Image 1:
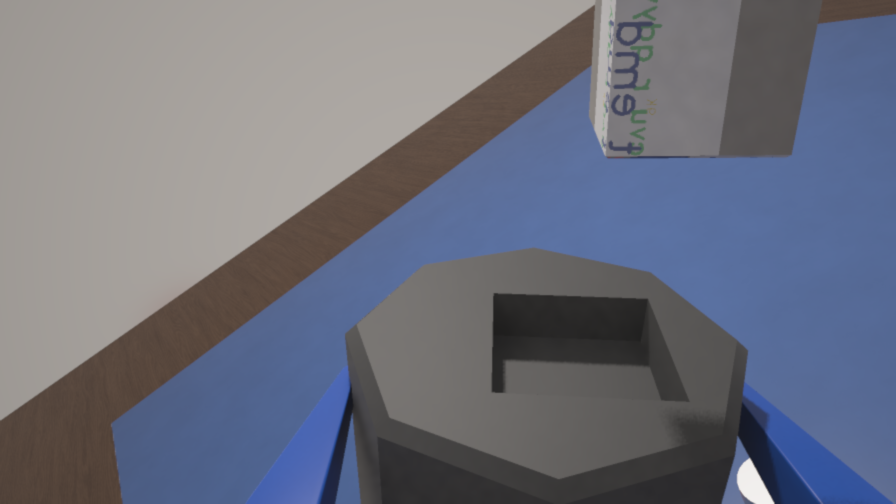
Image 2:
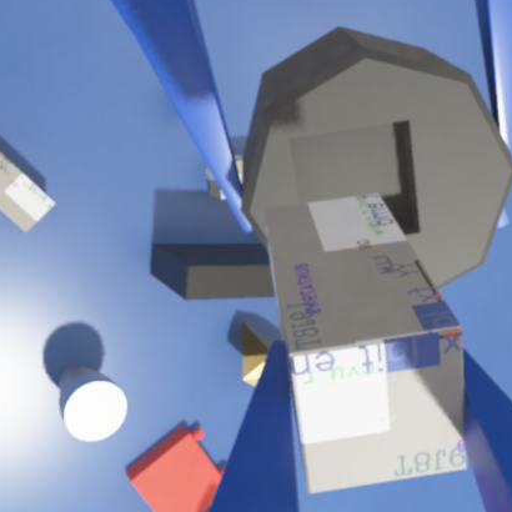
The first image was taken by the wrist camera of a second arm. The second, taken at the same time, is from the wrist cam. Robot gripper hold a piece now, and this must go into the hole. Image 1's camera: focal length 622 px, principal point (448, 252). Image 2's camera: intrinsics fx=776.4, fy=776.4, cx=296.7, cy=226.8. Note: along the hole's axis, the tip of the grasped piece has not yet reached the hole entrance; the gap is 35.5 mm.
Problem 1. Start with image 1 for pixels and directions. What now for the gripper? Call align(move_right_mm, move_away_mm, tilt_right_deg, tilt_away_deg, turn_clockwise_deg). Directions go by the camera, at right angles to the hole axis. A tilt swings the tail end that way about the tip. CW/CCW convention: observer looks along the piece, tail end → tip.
align(-10.4, -4.2, 3, -1, -2)
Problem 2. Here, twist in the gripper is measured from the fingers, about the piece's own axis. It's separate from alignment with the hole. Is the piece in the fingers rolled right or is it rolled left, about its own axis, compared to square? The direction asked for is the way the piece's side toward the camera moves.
right
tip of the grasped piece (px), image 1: (676, 136)
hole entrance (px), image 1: (578, 340)
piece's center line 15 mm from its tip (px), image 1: (689, 27)
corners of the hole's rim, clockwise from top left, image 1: (493, 293), (648, 298), (689, 401), (491, 392)
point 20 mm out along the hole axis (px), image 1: (590, 234)
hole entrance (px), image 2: (356, 187)
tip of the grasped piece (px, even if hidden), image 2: (326, 253)
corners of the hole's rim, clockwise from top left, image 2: (288, 138), (409, 119), (420, 232), (305, 251)
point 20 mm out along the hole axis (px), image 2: (367, 212)
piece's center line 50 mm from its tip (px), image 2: (373, 388)
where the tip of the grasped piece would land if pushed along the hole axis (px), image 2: (312, 200)
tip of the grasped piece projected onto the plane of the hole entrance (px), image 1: (642, 337)
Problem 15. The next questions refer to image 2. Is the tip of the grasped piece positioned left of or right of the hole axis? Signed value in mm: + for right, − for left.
-11.2
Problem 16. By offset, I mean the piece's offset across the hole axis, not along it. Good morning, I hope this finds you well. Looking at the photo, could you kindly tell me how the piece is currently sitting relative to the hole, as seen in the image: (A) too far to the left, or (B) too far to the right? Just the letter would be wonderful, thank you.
A
